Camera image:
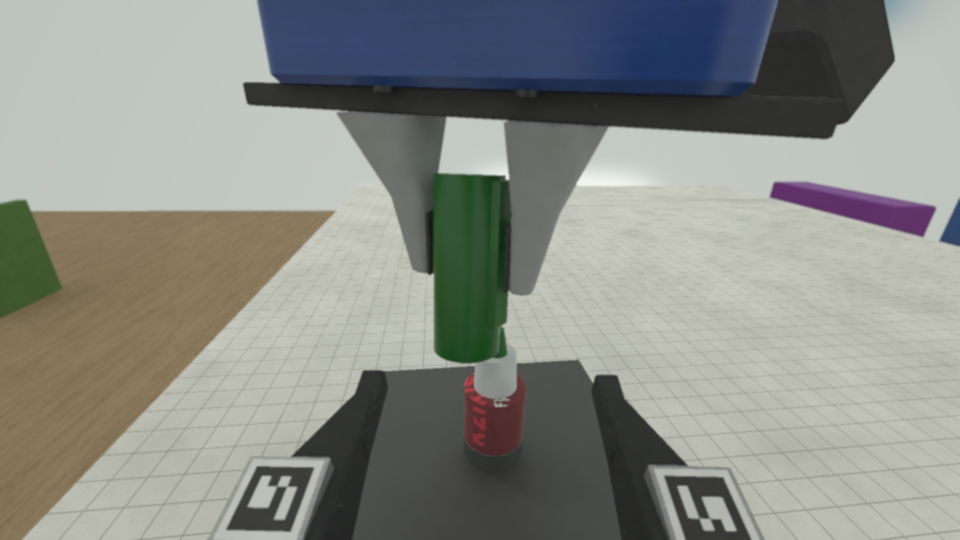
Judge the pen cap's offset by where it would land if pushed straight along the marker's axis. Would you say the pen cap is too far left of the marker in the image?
Yes

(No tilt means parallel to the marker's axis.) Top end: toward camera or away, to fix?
toward

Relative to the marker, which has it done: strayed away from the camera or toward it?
toward

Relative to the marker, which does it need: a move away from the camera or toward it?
away
